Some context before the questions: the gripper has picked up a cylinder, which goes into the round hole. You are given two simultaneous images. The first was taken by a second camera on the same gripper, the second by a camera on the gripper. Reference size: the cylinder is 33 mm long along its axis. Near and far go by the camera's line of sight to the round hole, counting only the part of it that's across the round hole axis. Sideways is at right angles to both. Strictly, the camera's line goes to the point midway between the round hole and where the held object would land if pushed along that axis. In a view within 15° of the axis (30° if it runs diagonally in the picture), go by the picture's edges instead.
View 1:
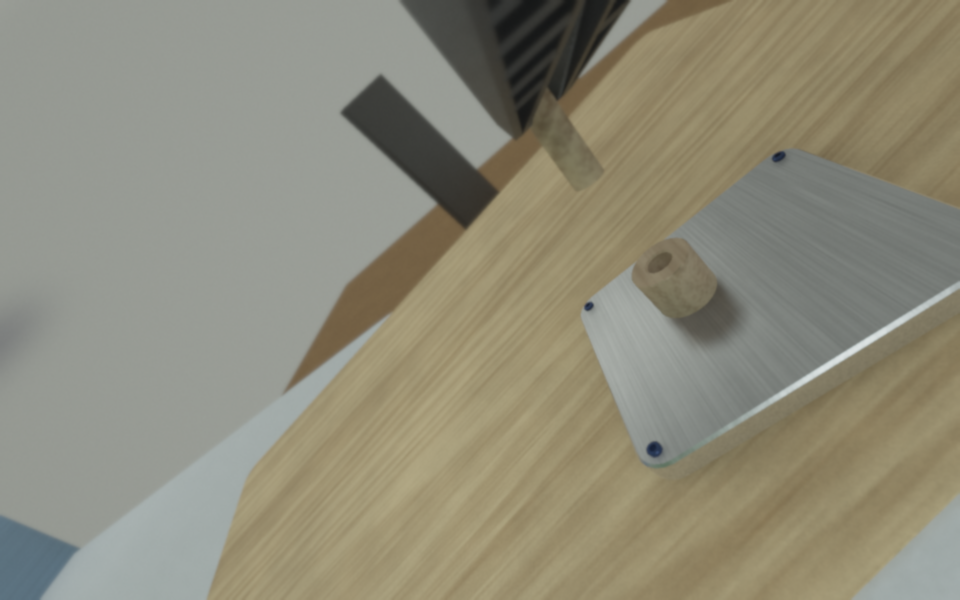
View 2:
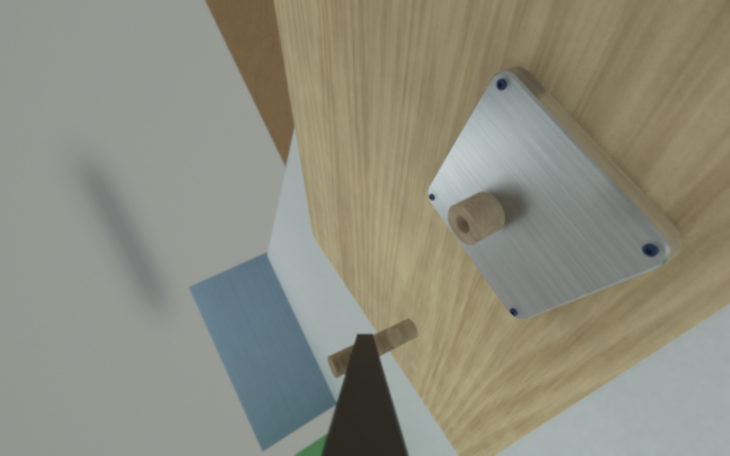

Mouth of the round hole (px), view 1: [658, 261]
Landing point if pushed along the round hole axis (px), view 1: [698, 302]
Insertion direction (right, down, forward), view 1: [0.70, 0.61, 0.37]
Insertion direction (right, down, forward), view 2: [0.85, -0.39, 0.34]
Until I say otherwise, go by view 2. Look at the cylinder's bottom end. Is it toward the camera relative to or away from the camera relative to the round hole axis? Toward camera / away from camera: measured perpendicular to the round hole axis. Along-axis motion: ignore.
Toward
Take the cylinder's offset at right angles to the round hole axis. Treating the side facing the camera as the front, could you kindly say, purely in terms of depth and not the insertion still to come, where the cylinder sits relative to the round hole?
In front of it
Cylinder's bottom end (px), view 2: [411, 328]
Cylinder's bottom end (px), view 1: [589, 180]
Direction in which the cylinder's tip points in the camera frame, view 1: [0.63, 0.70, 0.33]
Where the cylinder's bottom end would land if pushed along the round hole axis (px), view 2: [499, 275]
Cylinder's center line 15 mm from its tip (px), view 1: [549, 123]
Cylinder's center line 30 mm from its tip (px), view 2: [338, 363]
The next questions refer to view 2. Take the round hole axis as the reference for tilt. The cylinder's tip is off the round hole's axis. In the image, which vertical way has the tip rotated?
Down
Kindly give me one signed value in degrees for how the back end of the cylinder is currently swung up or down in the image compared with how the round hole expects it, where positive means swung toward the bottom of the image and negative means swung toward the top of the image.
-5°
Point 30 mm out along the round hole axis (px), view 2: [405, 254]
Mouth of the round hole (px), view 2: [461, 225]
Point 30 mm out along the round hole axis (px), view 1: [596, 192]
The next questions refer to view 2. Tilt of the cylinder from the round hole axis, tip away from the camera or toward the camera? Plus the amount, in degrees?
Away, 5 degrees
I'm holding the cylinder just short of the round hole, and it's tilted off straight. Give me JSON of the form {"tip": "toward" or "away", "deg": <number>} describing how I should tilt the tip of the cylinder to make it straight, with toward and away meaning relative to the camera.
{"tip": "toward", "deg": 5}
